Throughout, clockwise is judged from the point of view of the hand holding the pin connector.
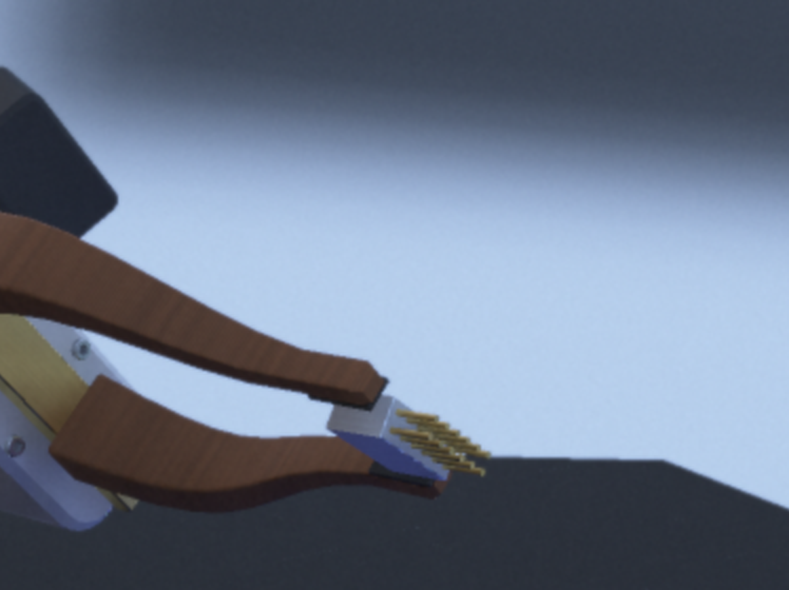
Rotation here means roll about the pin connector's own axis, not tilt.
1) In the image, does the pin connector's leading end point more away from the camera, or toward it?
Toward
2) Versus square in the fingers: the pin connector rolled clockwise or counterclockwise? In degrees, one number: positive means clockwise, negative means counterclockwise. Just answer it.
14
